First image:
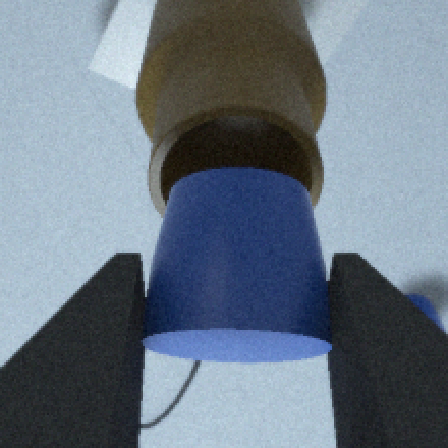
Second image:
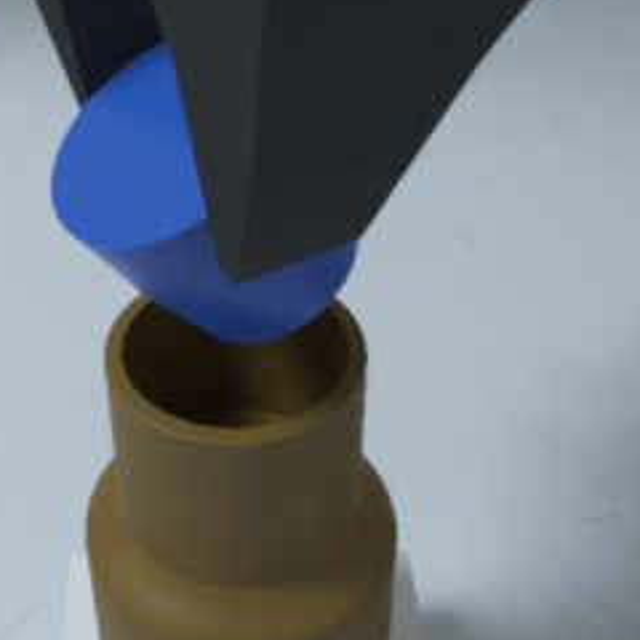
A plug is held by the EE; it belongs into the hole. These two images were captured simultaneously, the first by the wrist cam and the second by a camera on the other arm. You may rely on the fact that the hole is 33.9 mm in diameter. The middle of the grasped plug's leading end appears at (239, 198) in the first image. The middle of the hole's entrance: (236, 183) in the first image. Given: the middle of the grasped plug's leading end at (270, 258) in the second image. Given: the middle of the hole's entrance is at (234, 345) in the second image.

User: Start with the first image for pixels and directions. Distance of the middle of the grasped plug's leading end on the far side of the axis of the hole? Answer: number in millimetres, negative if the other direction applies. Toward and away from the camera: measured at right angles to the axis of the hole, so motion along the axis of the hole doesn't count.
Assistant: -6.2

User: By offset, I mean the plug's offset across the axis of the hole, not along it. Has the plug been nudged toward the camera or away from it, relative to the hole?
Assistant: Toward it

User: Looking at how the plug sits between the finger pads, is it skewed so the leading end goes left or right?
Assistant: right

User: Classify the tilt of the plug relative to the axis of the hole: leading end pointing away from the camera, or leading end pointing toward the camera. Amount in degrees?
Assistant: 30 deg toward

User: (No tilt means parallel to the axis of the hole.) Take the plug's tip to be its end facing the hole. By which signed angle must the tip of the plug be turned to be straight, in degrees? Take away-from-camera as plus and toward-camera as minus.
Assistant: +30°

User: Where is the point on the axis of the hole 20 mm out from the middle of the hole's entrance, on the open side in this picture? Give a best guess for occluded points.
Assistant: (239, 241)

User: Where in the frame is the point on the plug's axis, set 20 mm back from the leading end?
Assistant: (237, 296)

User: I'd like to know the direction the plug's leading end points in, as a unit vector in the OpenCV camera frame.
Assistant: [0.04, -0.95, 0.30]

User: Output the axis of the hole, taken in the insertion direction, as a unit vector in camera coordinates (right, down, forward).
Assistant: [0.00, -0.67, 0.74]

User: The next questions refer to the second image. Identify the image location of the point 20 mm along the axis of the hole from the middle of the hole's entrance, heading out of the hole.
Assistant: (230, 238)

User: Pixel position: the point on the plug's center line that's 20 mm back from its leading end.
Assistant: (201, 178)

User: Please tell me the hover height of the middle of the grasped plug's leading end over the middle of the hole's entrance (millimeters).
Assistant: 14.0

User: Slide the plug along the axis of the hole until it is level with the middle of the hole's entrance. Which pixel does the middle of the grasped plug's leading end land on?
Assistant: (270, 332)

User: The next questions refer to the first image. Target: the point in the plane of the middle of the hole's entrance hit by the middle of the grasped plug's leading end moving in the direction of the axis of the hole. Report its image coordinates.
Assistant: (237, 159)
